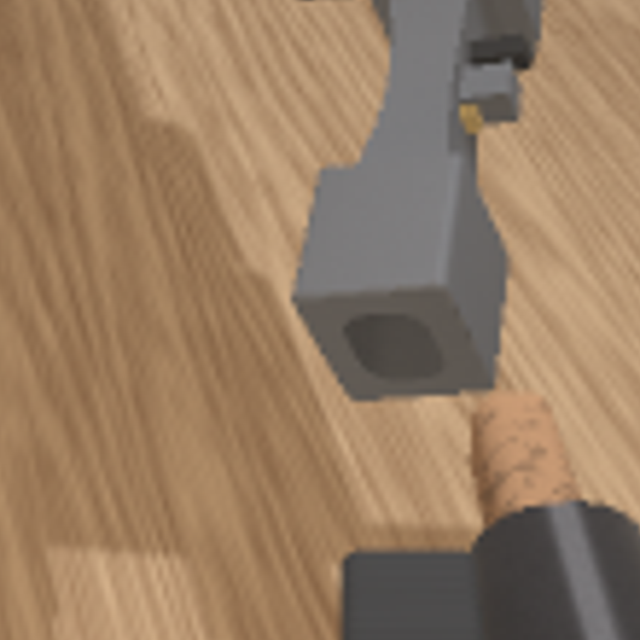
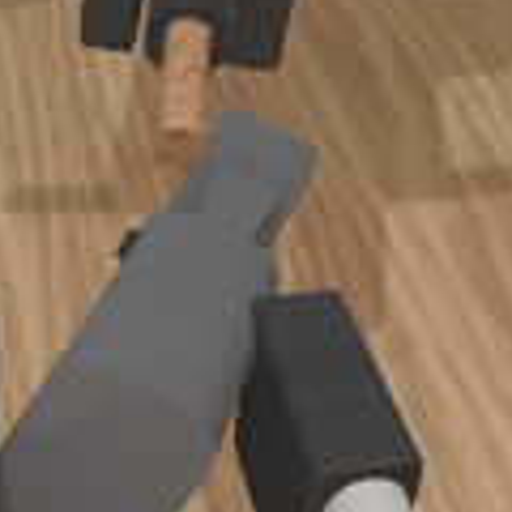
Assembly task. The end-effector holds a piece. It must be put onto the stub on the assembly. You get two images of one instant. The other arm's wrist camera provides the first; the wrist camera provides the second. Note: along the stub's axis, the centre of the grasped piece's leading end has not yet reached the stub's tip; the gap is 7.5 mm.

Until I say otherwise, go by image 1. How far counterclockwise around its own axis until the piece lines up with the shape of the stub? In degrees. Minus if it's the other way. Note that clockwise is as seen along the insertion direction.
18
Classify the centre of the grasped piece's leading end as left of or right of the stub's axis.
left
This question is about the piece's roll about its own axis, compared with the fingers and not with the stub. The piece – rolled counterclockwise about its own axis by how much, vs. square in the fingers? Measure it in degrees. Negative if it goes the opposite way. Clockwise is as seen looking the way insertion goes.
-26
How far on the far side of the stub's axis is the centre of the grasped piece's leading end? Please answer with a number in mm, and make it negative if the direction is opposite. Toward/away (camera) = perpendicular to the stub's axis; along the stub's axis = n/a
-6
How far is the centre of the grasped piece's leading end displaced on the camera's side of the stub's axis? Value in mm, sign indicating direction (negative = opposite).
6
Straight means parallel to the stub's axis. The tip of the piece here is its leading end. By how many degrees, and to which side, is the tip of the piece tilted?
17° to the left
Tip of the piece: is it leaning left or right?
Left.
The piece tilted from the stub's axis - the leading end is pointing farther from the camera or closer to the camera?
farther
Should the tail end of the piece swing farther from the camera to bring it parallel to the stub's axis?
yes
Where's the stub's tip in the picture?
(510, 439)
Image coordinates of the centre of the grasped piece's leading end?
(394, 347)
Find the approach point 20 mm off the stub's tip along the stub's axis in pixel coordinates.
(478, 328)
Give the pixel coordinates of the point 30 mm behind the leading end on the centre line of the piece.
(437, 80)
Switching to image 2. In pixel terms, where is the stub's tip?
(178, 150)
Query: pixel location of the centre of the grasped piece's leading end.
(245, 174)
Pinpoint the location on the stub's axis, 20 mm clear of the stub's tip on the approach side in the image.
(166, 270)
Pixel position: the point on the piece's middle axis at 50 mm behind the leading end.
(156, 355)
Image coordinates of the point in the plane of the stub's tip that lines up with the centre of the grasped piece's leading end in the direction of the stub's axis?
(247, 131)
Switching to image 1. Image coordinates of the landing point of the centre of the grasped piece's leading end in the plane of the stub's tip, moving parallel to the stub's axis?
(402, 391)
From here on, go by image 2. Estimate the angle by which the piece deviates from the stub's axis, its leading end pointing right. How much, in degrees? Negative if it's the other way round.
9
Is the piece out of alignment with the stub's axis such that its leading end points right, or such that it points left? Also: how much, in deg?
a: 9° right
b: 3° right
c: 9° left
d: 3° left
a
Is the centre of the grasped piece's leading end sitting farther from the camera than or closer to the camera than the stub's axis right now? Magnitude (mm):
closer, 4 mm
